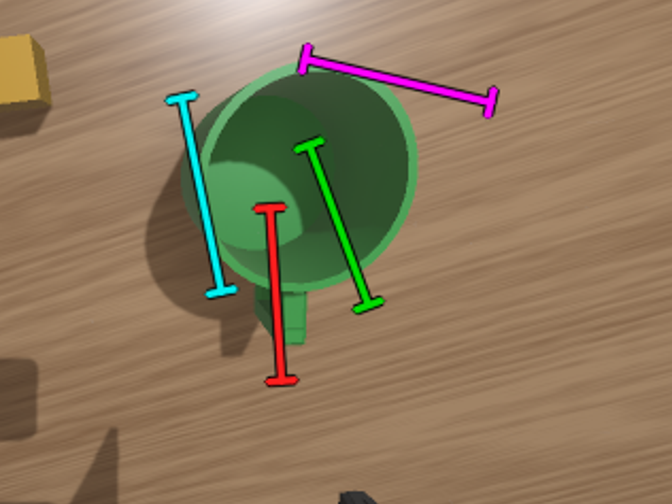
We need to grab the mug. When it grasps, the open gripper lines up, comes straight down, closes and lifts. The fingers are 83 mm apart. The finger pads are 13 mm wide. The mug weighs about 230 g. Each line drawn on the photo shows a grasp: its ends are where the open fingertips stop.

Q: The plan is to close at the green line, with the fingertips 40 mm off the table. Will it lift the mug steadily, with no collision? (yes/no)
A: no
